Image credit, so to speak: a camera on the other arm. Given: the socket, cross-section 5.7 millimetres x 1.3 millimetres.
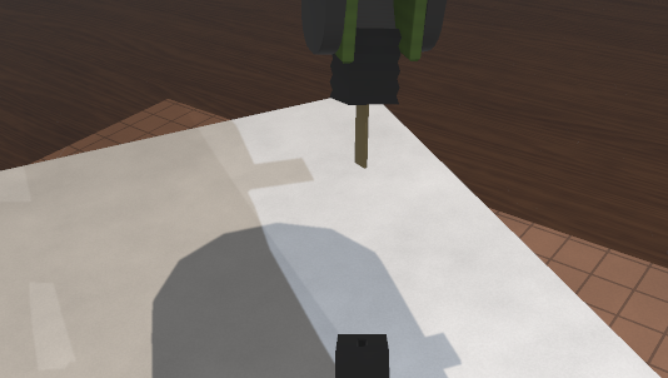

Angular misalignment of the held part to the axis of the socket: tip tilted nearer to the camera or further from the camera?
further
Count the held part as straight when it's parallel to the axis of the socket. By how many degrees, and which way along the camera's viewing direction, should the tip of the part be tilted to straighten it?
13° toward the camera
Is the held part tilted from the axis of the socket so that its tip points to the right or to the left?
left
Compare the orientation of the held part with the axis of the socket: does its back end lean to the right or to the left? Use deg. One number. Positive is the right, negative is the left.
2
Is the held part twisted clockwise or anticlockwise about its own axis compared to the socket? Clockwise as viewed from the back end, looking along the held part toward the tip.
anticlockwise
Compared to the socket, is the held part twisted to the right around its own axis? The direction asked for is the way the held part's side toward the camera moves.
yes
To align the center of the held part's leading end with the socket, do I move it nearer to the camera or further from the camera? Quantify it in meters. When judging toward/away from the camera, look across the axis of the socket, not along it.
further, 0.0051 m
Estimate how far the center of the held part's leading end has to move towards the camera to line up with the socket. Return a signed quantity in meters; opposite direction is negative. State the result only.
-0.0051
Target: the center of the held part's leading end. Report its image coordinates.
(361, 165)
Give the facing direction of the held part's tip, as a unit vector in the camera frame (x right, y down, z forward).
[-0.03, 0.98, 0.20]
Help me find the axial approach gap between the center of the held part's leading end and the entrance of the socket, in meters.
0.0290 m
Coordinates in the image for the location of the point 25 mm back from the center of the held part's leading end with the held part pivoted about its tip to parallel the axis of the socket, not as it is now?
(360, 8)
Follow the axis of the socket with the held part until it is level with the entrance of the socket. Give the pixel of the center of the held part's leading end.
(363, 349)
